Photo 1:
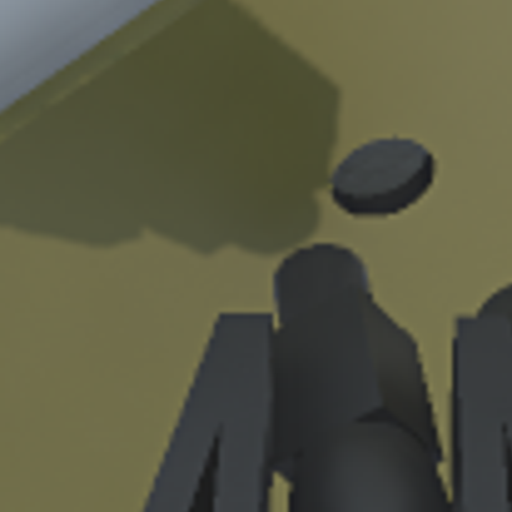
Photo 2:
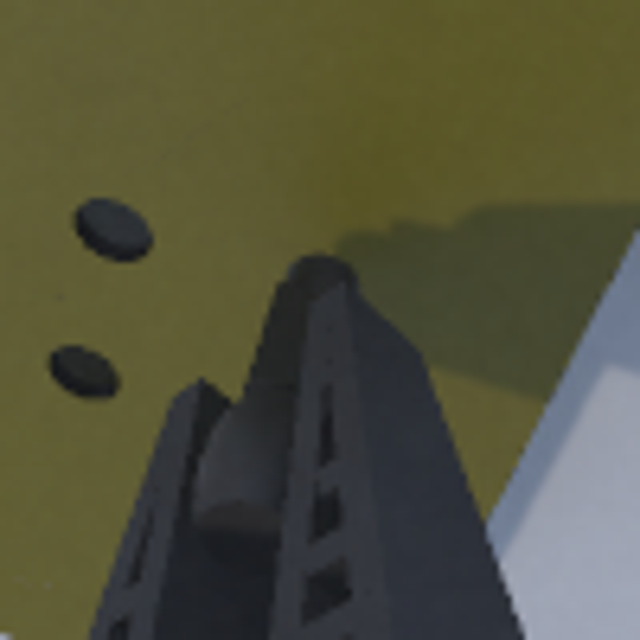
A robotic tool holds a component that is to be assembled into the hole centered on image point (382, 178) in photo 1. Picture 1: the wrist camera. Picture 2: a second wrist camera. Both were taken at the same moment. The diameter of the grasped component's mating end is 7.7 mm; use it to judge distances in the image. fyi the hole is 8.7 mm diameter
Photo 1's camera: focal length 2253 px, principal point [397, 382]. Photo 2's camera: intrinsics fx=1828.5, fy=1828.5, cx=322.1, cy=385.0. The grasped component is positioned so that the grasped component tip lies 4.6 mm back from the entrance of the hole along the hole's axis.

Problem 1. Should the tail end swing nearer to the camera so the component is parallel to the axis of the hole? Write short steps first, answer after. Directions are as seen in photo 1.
Leading end at [318, 276]
20 mm back along its center line: [358, 464]
If it were straight, that would be at [378, 465]
The difference has a component of 7.4 px nearer to the camera
At about 8.08 px/mm, that's 7.4 / 8.08 = 0.9 mm
Its tail end leans asin(0.9 / 20) = 3° that way, so its leading end points further from the camera
Answer: No
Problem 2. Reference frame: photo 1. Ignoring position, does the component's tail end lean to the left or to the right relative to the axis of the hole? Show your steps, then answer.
Leading end at [318, 276]
20 mm back along its center line: [358, 464]
If it were straight, that would be at [378, 465]
The difference has a component of 18.5 px to the left
At about 13.36 px/mm, that's 18.5 / 13.36 = 1.4 mm
Its tail end leans asin(1.4 / 20) = 4° that way, so its leading end points to the right
Answer: Left
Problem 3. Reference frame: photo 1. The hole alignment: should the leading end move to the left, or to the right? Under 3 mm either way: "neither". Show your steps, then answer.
Leading end at [318, 276], hole at [382, 178]
Gap along the axis ≈ 4.6 mm
Pushed straight in, it lands at [306, 237]
Its miss has a component of 91.2 px to the left
Scale that way ≈ 12.31 px/mm
Offset = 91.2 / 12.31 = 7.4 mm
Answer: Right
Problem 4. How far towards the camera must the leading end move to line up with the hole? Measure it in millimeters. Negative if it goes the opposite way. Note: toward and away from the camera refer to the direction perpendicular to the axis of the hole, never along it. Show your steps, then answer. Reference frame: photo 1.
Photo 1: leading end at [318, 276], hole at [382, 178]
Photo 2: leading end at [323, 282], hole at [324, 309]
Let g be the gap along the axis, d the offset away from photo 1's camera, and s the offset to the right in photo 1
s ≈ -7.4 mm
In photo 1 it looks 5.7 mm out along the axis: 0.72 g + 0.69 d + 0.02 s = 5.7
In photo 2 it looks -1.1 mm across the axis (right is positive): -0.94 d - 0.33 s = -1.1
Solving: g = 4.5 mm, d = 3.8 mm
Answer: 3.8
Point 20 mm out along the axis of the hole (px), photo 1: [447, 359]
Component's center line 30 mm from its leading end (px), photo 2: [259, 506]
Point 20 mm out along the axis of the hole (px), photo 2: [270, 448]
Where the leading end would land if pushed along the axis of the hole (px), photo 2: [335, 252]
